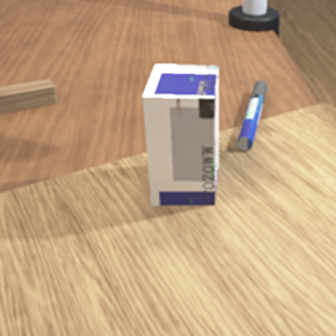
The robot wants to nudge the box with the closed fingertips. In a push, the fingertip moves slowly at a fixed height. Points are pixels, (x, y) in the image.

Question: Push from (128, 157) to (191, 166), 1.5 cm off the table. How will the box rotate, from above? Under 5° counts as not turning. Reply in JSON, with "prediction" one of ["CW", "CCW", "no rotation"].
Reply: {"prediction": "CW"}
